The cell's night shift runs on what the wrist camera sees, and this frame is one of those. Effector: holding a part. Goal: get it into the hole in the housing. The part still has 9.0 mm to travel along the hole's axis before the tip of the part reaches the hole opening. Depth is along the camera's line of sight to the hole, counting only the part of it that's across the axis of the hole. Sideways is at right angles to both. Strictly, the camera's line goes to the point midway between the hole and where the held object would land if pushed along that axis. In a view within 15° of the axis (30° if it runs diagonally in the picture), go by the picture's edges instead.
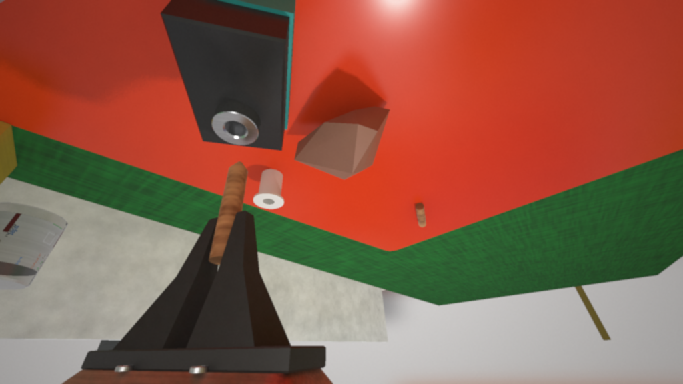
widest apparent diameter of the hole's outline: 23 px
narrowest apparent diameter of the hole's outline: 14 px

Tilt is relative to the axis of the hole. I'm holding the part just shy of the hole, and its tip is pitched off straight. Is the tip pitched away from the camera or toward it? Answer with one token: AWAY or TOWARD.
AWAY

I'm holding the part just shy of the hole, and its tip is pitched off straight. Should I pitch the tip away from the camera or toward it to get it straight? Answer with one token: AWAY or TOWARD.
TOWARD
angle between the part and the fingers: 6.3°
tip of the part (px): (240,163)
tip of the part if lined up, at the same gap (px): (232,142)
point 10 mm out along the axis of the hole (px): (231,143)

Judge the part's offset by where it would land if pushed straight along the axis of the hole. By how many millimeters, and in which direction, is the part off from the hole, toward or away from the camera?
15 mm away from the camera

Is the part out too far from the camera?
Yes

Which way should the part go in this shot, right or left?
It should go left.

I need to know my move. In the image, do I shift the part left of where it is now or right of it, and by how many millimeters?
Left of it, 6 mm
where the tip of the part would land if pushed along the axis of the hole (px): (242,151)
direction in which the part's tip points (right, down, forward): [-0.10, -0.80, 0.59]
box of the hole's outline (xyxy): [224, 121, 246, 137]
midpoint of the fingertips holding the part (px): (231,216)
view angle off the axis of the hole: 45.9°

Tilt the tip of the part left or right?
Right

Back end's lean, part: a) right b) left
a
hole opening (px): (235,130)
